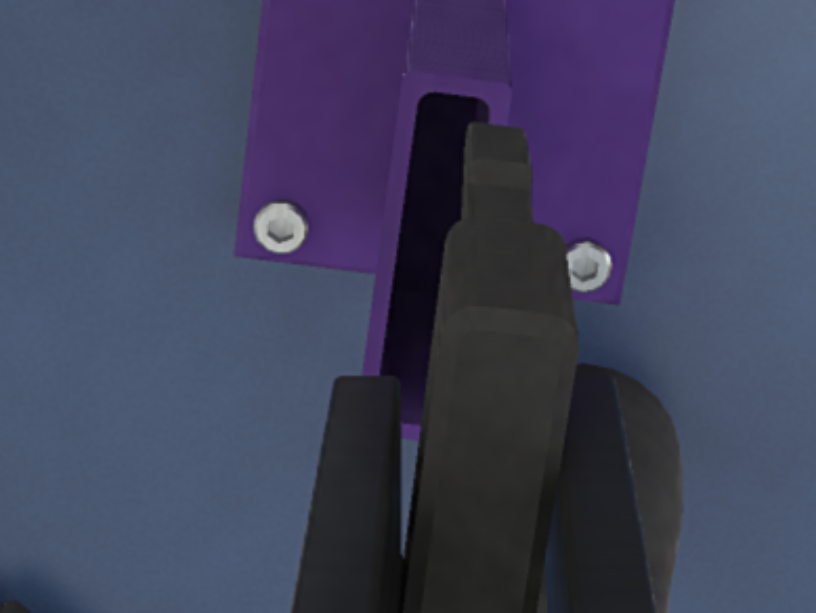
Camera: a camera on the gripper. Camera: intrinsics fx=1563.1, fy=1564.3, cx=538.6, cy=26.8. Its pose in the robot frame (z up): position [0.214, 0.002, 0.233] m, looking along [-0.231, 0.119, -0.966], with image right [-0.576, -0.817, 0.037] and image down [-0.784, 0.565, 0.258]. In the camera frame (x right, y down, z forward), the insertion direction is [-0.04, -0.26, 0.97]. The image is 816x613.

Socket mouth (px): (431, 264)
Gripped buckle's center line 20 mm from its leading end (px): (476, 387)
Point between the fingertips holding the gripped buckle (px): (474, 479)
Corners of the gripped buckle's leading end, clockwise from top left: (468, 121), (526, 128), (484, 422), (428, 416)
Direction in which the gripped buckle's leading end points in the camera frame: [-0.04, -0.26, 0.97]

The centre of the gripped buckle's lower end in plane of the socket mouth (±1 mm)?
No
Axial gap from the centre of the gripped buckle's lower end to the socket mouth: 6 mm
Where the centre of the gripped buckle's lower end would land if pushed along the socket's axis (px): (476, 249)

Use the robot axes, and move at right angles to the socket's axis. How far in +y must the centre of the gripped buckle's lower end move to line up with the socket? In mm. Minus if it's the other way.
4

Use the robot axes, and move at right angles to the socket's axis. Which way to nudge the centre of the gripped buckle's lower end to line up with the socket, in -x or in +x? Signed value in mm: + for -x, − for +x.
-1

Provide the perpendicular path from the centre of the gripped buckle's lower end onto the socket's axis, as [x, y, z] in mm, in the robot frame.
[1.3, 4.1, 0.0]

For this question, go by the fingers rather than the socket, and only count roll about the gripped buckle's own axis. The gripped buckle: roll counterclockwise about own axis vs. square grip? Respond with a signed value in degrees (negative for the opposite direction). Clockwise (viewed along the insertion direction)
-7

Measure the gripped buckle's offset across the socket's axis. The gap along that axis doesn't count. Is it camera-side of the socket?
Yes.

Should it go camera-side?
No.

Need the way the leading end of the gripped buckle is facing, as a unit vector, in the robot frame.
[0.00, 0.00, -1.00]
